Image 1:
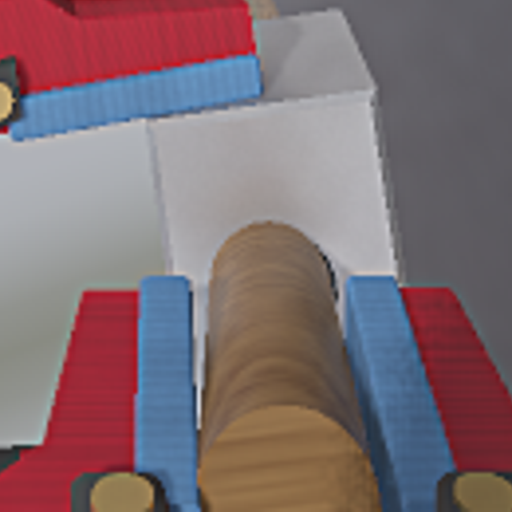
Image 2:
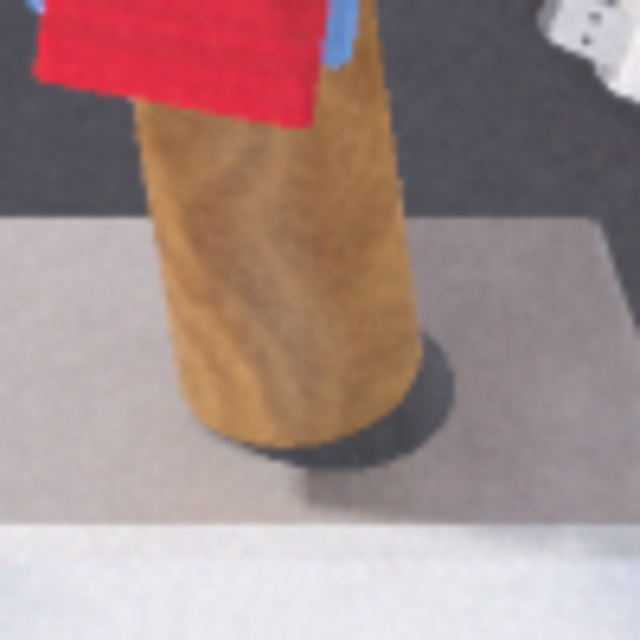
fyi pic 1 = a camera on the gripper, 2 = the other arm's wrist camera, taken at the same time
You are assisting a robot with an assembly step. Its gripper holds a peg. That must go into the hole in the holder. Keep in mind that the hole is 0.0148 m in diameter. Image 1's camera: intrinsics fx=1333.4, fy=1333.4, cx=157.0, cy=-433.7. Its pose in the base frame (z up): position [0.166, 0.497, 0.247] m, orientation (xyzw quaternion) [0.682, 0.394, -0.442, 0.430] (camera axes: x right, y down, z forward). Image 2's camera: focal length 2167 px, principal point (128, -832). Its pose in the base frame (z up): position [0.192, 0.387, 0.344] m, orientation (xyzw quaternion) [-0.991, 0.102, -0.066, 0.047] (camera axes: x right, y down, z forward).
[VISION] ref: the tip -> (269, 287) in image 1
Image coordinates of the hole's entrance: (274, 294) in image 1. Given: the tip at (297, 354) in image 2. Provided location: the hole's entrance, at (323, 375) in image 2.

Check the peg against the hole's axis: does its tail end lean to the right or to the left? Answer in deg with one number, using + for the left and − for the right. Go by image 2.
8
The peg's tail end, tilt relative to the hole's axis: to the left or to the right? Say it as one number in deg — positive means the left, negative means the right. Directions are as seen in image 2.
8
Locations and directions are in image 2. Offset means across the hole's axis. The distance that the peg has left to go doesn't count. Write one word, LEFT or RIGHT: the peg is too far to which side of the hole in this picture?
LEFT
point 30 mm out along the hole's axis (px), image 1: (293, 439)
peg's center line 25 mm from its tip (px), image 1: (275, 363)
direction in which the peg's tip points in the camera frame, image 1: [0.06, 0.23, 0.97]
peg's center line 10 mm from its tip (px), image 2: (273, 194)
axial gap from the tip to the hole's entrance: 1.6 mm
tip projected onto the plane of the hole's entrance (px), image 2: (297, 379)
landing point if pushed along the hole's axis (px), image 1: (269, 281)
